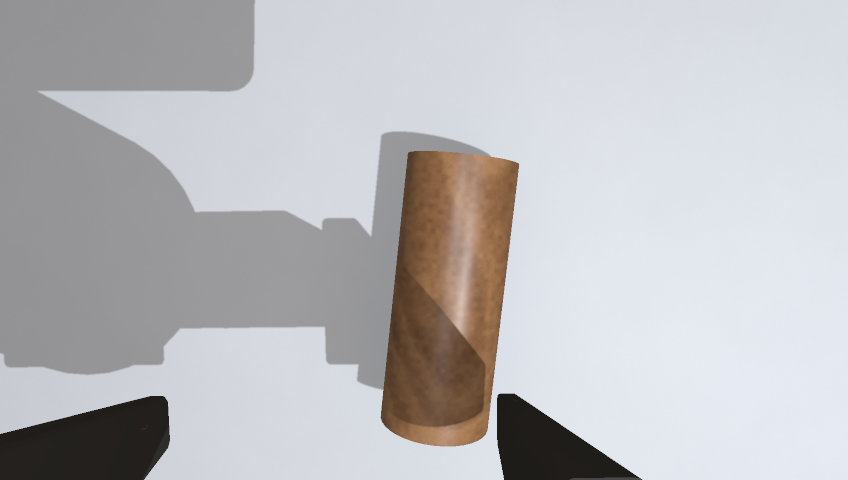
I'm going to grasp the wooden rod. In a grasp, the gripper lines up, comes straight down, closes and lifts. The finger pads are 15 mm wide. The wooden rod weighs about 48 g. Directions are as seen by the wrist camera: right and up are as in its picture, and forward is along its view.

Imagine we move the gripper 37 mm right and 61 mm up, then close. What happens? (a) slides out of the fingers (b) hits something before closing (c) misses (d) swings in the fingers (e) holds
c

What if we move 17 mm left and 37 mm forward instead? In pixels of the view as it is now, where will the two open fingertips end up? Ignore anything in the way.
(174, 382) and (431, 380)

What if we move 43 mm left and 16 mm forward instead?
(55, 402) and (347, 400)
